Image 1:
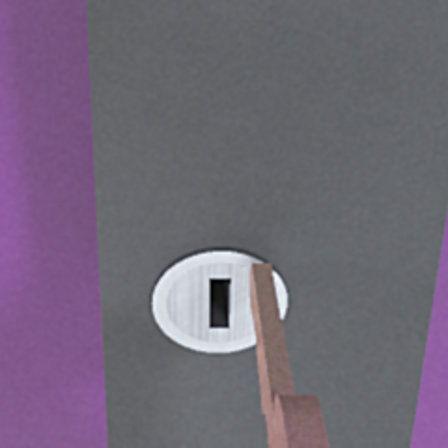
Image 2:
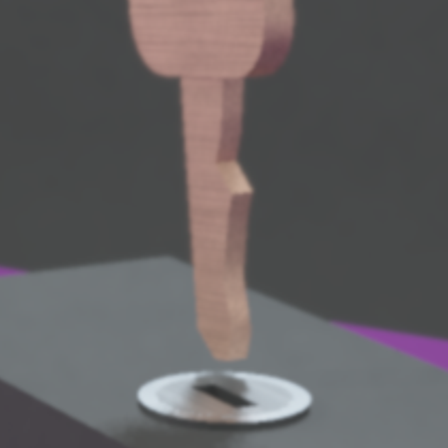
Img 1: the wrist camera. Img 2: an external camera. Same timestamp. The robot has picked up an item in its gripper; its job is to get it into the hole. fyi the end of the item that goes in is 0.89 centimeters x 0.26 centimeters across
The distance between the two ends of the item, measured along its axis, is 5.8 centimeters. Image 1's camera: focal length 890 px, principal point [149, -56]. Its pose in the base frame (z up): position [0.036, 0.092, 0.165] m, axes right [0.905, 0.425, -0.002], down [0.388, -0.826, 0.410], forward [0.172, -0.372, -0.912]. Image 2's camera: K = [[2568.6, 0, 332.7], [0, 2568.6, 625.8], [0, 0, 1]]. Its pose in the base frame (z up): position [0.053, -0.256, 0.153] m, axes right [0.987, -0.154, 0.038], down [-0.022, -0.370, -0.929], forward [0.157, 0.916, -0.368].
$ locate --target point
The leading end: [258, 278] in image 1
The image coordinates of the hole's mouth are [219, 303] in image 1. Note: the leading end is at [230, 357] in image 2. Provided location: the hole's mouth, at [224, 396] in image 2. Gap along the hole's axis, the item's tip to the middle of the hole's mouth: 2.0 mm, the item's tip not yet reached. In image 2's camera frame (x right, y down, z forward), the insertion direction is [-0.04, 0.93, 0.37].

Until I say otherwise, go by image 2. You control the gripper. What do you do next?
Swing the item's back end 5° right and 6° toward the camera, pivoting on its leading end. Shift the item 1 mm left and 8 mm toward the camera. Then push it straight in.
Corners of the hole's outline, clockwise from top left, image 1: [209, 278], [231, 278], [229, 328], [208, 328]
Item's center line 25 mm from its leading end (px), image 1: [281, 428]
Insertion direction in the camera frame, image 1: [0.00, -0.41, 0.91]
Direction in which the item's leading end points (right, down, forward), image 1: [0.02, -0.28, 0.96]
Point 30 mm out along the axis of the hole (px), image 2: [231, 117]
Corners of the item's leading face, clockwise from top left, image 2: [214, 358], [233, 354], [246, 357], [227, 360]
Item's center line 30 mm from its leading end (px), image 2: [213, 81]
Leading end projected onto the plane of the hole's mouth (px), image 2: [230, 375]
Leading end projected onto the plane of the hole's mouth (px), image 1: [256, 267]
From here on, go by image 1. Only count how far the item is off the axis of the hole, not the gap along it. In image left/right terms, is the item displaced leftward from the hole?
No
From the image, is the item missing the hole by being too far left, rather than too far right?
No
